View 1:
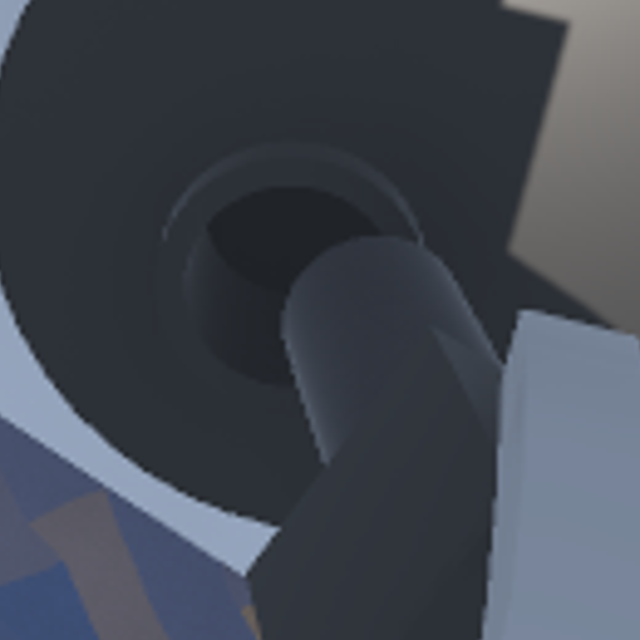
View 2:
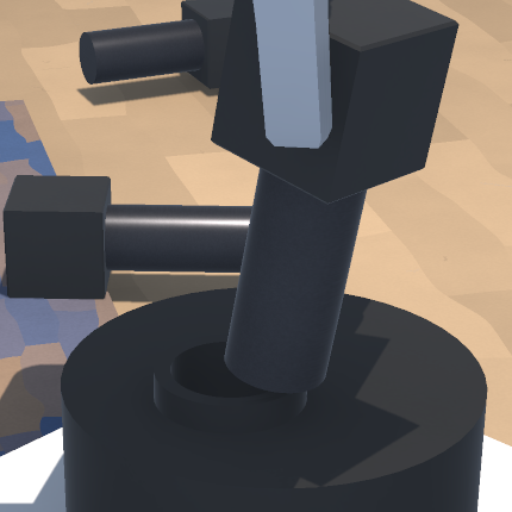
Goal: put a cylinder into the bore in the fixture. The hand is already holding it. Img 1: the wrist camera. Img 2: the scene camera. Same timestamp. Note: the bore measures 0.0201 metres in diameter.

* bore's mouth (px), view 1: (291, 288)
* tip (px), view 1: (372, 320)
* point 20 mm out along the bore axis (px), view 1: (285, 369)
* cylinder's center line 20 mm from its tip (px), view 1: (414, 415)
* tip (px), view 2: (275, 364)
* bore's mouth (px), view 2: (230, 368)
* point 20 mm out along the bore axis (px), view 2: (231, 259)
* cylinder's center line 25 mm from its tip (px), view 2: (302, 231)
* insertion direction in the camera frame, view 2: [-0.01, 0.89, 0.46]
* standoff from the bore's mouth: 2.5 mm
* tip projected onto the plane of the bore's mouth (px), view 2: (275, 377)
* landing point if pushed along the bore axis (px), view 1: (372, 311)
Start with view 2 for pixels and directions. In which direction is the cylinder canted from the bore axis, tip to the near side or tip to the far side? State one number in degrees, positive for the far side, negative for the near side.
4
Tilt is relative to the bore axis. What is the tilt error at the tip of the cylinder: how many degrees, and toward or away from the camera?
4° away from the camera
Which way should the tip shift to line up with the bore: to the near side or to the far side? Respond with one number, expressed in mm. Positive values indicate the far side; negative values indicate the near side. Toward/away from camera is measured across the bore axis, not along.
3.0
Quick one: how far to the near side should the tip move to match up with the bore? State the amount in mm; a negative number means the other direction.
-3.0
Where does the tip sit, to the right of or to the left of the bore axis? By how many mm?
right, 7.4 mm
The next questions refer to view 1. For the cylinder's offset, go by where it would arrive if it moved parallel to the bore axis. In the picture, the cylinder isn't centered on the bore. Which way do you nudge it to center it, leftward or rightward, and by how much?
Leftward, 7.7 mm
